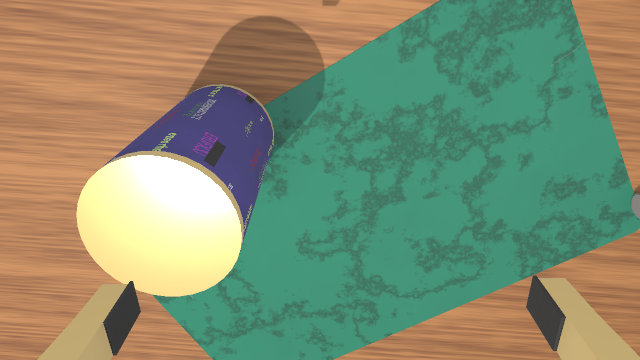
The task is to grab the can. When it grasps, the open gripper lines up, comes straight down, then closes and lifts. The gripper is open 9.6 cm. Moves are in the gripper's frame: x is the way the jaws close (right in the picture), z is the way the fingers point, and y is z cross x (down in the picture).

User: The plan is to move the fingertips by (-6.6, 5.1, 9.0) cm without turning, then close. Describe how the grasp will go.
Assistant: It slips out as the fingers close.

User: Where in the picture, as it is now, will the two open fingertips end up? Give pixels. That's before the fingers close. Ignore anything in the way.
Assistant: (98, 258) and (294, 255)
